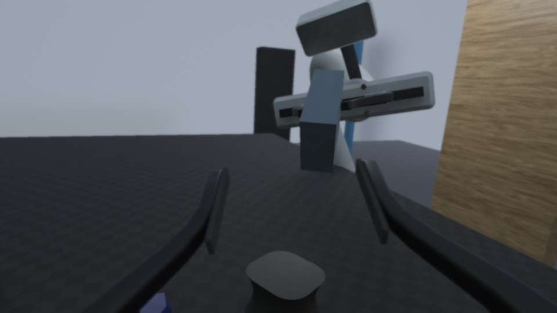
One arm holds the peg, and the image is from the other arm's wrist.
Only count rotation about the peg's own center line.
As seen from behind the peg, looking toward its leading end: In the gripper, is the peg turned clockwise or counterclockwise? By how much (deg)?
15.7° counterclockwise
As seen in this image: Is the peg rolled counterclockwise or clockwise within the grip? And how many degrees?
15.7° clockwise
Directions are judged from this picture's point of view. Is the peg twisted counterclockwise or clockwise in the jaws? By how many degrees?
15.7° clockwise
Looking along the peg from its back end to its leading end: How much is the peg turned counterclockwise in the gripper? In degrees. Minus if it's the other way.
15.7
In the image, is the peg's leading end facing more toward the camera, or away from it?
Toward
